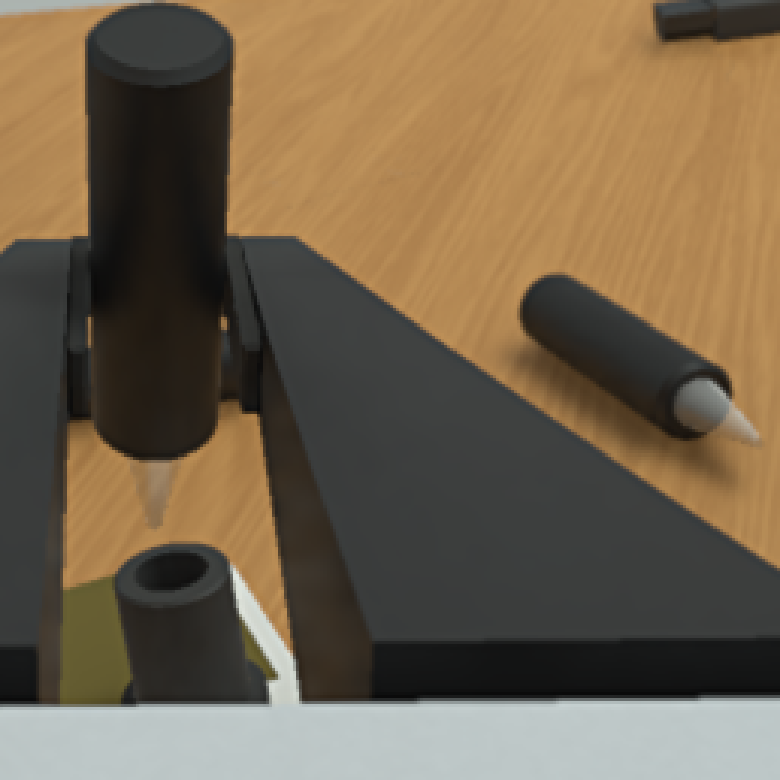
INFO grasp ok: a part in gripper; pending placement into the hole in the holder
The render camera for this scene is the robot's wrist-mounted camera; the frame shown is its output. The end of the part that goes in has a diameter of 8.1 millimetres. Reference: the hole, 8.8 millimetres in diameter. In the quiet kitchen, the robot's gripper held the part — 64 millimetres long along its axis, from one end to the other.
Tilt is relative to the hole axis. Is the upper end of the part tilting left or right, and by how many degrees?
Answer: Right, 8 degrees
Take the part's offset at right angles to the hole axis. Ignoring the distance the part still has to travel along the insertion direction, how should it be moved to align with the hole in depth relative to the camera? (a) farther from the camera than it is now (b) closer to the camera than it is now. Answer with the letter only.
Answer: a
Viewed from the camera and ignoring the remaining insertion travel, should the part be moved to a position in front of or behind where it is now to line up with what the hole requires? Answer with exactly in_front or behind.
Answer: behind
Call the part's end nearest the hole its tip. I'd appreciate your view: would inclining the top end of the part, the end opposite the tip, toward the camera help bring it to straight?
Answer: No
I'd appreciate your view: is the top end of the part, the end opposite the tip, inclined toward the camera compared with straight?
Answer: Yes
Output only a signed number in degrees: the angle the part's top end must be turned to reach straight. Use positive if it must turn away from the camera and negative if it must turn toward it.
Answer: 20
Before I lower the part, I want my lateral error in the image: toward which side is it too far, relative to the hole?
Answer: The left.
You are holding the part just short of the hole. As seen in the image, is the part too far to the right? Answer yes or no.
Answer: No
